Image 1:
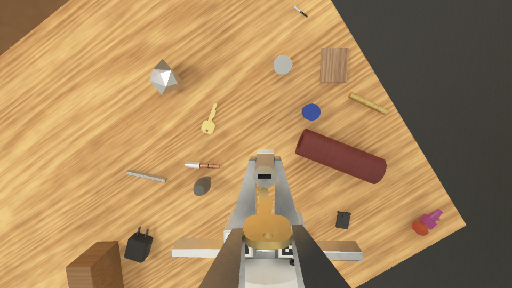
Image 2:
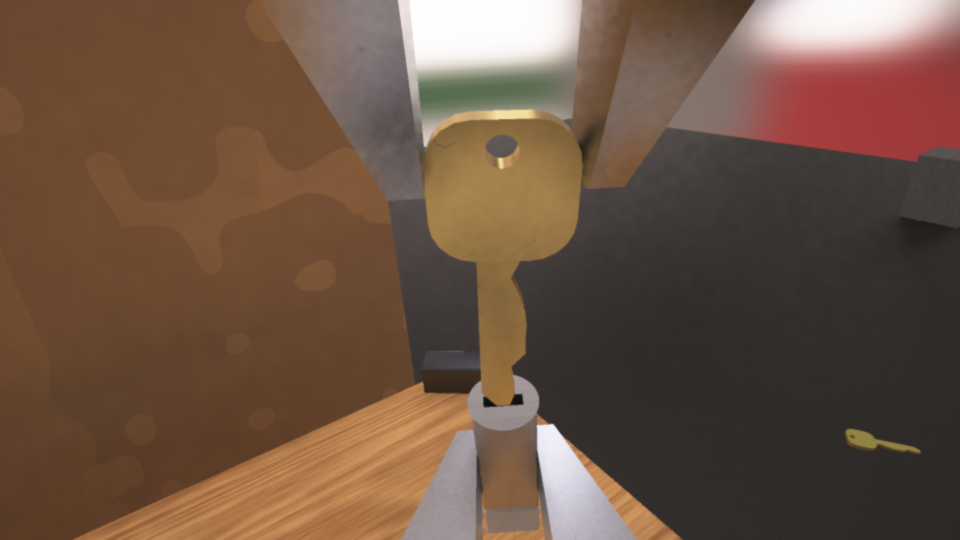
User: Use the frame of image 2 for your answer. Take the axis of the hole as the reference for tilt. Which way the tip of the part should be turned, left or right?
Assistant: It should be turned to the right.

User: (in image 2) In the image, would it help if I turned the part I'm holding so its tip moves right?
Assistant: Yes

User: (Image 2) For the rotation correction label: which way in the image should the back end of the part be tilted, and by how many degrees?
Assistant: Left, 3°

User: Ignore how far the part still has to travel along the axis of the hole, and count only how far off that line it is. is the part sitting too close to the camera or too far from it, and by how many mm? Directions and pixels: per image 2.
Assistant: too close to the camera, 4.8 mm

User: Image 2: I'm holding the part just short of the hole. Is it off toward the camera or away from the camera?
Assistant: It's off toward the camera.

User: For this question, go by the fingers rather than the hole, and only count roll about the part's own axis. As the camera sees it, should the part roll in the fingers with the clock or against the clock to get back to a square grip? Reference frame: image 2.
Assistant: against the clock

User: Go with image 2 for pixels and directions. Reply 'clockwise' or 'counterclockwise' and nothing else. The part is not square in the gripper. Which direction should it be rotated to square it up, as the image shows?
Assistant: counterclockwise
